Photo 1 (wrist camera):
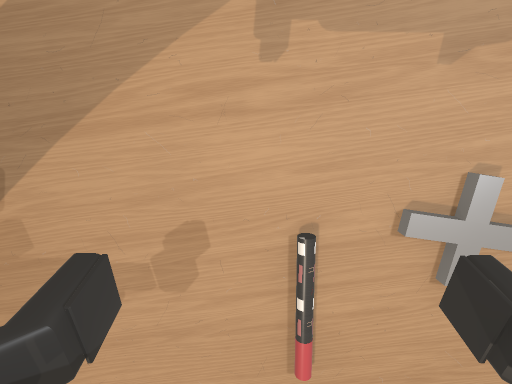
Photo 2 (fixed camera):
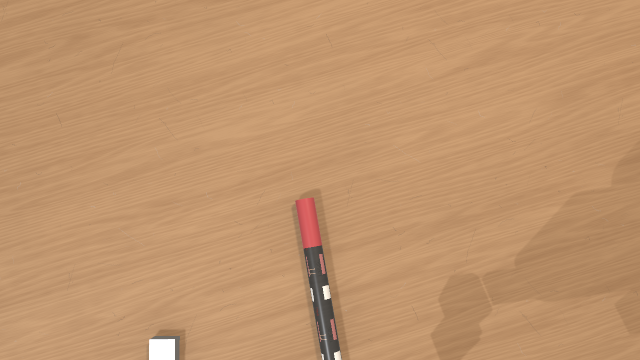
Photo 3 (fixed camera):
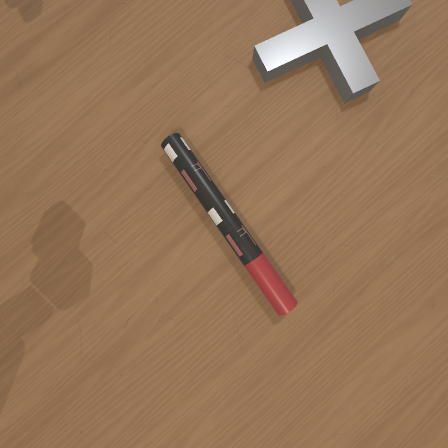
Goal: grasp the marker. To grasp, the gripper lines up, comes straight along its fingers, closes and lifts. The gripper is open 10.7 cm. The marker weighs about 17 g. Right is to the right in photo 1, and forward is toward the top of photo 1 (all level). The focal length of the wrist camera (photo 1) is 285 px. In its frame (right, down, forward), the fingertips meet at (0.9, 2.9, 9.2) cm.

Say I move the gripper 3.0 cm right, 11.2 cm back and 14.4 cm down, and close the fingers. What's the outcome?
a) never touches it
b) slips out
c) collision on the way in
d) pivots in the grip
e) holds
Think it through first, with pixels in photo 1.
Open fingertips: (238, 311) and (356, 311)
Their height above the table: 1.1 cm
Way in: clear.
The fingers overlap it by 0.9 cm from their tips.
Width at the pads: 1.5 cm
Once gripped, the pads press on it about 5° from head-on.
Weight: about 17 g
Center of mass: (304, 309)
The pads can hold that.
Answer: e

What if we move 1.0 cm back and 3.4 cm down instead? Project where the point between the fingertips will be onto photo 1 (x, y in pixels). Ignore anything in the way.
(274, 262)
